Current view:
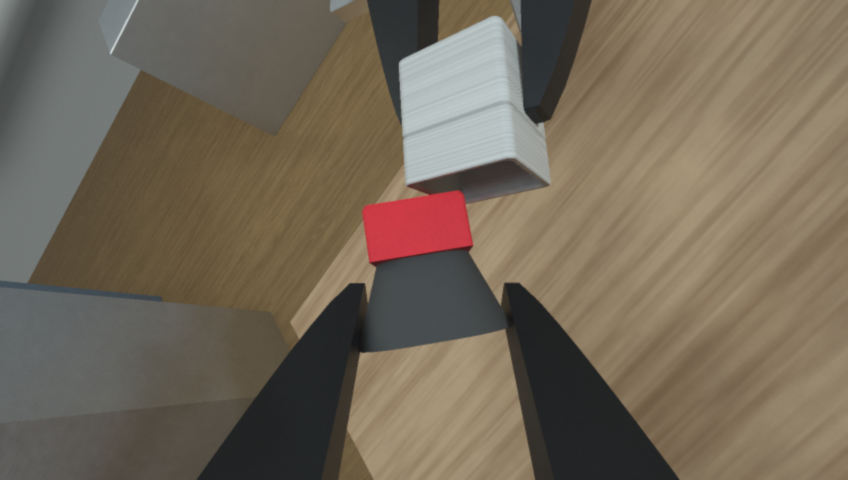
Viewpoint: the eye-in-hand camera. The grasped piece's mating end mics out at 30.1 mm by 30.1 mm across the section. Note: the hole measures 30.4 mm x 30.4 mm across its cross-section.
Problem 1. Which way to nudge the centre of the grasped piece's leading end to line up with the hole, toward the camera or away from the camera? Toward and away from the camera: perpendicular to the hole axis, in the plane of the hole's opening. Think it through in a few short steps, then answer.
Leading end at [414, 209], hole at [480, 185]
Gap along the axis ≈ 5.0 mm
Pushed straight in, it lands at [413, 194]
Its miss has a component of 3.5 px away from the camera
Scale that way ≈ 0.89 px/mm
Offset = 3.5 / 0.89 = 3.9 mm
Answer: Toward
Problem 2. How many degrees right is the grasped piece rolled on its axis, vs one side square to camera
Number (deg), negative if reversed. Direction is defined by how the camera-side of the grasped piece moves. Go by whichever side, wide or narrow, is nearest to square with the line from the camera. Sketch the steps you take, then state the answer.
Across its leading end, its midline runs from [370, 216] to [457, 202]
Square to the camera, that would run from [370, 216] to [457, 202]
So it's rolled about 0°
Answer: 0
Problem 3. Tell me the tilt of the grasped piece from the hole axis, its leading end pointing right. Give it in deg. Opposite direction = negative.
-6
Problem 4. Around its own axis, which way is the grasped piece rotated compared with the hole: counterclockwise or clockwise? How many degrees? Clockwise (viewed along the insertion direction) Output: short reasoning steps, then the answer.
Across its leading end, its midline runs from [370, 216] to [457, 202]
Matched to the hole, that would run from [380, 220] to [451, 197]
So it's rolled about 33° clockwise
Answer: Clockwise, 33°
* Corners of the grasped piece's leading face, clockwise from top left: [363, 205], [460, 189], [454, 212], [376, 225]
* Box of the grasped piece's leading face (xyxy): [363, 189, 460, 225]
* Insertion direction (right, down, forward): [-0.06, -0.98, 0.17]
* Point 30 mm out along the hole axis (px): [489, 281]
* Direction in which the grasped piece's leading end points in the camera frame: [-0.16, -0.97, 0.17]
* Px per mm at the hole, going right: 3.2
